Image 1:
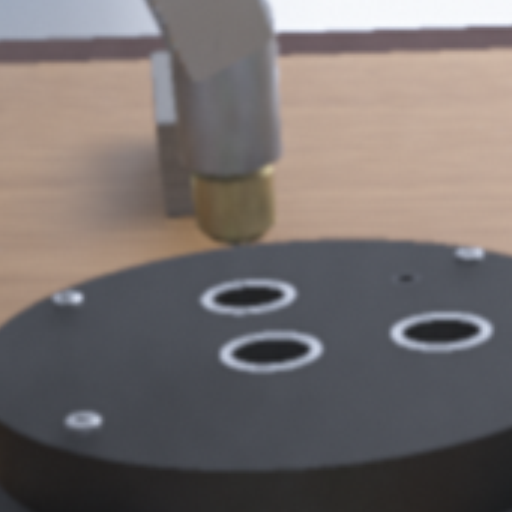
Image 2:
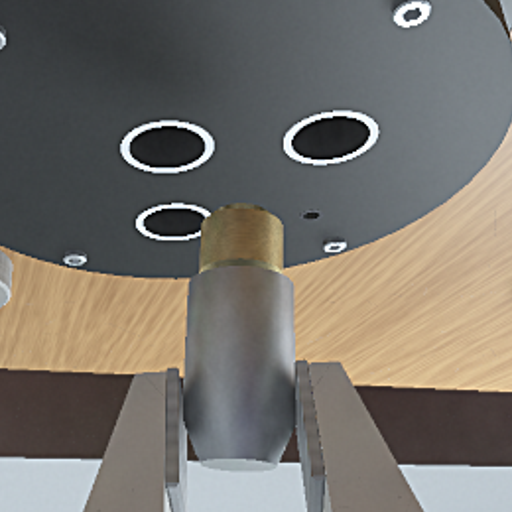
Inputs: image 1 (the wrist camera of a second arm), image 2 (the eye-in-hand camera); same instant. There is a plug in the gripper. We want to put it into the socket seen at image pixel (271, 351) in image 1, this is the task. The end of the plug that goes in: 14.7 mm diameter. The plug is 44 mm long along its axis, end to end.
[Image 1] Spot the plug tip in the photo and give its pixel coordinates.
[237, 234]

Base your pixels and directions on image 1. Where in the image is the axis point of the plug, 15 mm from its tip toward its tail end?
[230, 150]

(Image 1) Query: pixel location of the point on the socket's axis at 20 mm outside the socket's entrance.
[261, 240]

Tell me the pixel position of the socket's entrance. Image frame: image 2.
[167, 148]

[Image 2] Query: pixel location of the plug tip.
[241, 216]

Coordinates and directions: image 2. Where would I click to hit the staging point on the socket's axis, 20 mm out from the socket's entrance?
[170, 238]

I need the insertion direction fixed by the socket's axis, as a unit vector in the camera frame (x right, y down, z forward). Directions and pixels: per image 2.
[-0.03, -0.90, 0.44]

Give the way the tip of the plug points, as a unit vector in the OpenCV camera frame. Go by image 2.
[0.06, -0.90, 0.43]

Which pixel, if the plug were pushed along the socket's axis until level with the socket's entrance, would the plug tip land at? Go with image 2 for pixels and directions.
[234, 136]

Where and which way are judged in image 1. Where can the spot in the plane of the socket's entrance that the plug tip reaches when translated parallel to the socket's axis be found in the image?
[246, 329]

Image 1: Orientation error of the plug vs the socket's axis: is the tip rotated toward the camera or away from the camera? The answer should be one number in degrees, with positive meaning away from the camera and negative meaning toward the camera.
4.8

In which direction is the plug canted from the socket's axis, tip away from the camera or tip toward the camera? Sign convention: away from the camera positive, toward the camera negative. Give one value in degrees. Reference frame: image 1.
4.8

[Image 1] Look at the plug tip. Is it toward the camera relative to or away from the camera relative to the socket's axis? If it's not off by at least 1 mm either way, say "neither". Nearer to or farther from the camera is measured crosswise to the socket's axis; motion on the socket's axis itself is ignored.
away

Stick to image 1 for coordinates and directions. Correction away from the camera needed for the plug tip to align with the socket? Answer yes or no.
no

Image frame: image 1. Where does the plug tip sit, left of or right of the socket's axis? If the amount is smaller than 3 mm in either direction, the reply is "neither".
left
